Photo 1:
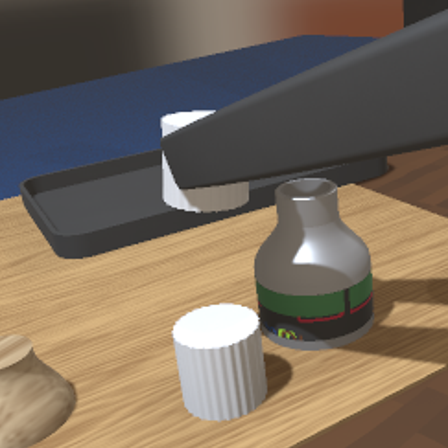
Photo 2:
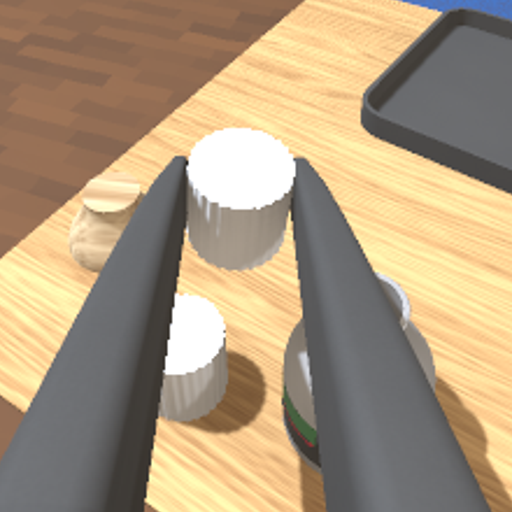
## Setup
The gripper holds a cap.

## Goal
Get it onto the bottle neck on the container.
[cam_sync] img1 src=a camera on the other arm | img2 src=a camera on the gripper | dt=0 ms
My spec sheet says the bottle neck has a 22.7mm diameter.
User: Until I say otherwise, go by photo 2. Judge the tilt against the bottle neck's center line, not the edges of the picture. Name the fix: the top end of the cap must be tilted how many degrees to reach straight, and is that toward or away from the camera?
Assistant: 5 degrees away from the camera
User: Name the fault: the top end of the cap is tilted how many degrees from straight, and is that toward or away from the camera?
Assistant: 5 degrees toward the camera
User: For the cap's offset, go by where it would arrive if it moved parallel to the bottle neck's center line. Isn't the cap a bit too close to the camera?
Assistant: No
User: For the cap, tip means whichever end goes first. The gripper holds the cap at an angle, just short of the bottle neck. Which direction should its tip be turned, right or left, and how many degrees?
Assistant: Right, 5 degrees
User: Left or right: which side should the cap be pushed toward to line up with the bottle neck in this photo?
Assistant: right
